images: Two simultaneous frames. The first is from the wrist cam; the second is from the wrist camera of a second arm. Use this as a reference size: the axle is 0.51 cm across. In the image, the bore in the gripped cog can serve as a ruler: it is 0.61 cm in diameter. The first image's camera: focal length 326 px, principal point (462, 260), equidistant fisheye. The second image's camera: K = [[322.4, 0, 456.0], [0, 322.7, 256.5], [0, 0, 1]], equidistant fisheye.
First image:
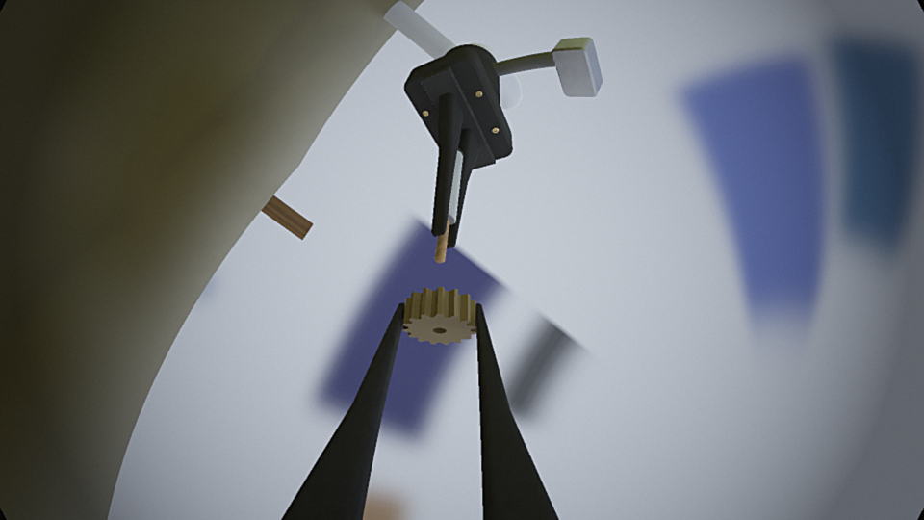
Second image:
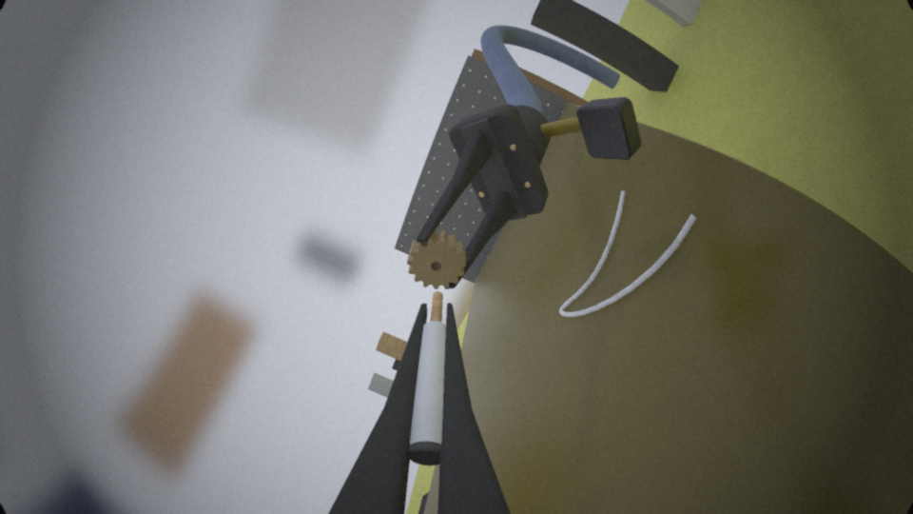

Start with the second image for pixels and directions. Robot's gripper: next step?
Tilt the gripped cog's back end 4° farther from the camera, pivoting on its leading end. Move the gripped cog 2.2 mm right and 2.2 mm farther from the camera. Then push it straight on.
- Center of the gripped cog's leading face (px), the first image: (440, 305)
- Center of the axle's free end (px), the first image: (439, 261)
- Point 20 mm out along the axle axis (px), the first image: (434, 297)
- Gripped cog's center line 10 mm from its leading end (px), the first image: (439, 325)
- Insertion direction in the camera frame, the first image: [0.07, -0.82, 0.57]
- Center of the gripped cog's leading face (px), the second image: (436, 266)
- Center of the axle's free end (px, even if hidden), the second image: (437, 294)
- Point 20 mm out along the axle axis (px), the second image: (439, 273)
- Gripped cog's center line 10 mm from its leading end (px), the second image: (437, 256)
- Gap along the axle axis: 23.6 mm
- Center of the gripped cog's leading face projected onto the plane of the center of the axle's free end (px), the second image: (433, 290)
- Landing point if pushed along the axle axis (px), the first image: (445, 262)
